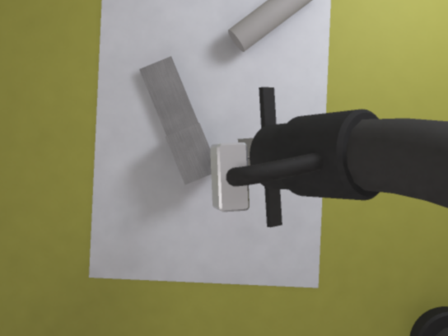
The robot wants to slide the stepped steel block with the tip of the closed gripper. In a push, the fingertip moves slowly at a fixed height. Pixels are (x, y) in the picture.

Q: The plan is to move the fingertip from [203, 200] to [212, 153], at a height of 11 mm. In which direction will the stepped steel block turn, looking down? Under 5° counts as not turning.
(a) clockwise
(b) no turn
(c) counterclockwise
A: c
